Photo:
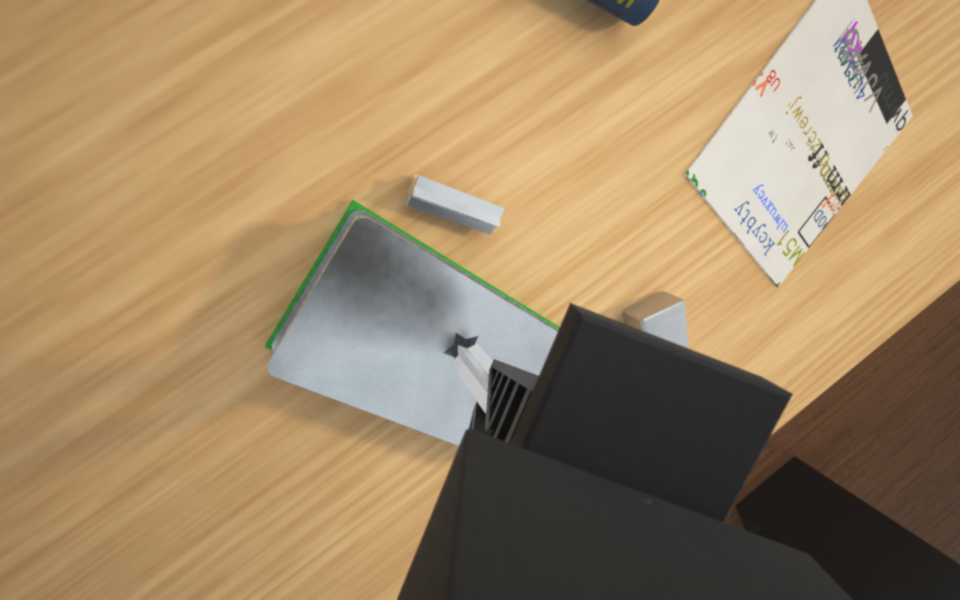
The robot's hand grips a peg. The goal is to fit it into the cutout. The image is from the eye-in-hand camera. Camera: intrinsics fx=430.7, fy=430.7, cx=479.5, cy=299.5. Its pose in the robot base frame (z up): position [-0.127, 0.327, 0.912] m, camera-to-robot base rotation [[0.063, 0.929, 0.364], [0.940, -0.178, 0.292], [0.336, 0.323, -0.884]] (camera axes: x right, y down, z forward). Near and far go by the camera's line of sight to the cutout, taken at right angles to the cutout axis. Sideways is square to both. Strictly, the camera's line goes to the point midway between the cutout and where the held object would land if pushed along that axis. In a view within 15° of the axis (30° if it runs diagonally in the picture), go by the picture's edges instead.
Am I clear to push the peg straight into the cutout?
No. Roll the peg 12° clockwise, as seen from its tail end. Then slide it straight in.

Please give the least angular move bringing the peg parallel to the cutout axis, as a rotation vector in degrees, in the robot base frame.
[2, 1, 0]

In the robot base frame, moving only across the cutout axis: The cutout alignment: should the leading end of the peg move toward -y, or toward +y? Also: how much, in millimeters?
0 mm

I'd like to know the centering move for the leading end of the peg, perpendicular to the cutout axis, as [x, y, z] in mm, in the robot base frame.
[-0.5, 0.4, 0.0]

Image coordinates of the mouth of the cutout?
[462, 349]

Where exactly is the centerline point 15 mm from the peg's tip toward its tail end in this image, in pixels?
[479, 372]

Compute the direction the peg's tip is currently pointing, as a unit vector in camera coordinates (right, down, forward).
[-0.36, -0.30, 0.88]

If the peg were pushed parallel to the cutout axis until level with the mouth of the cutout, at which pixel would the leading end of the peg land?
[462, 350]

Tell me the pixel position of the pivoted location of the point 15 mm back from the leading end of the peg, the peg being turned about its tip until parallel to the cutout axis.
[478, 373]

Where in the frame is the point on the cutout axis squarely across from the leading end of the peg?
[467, 355]
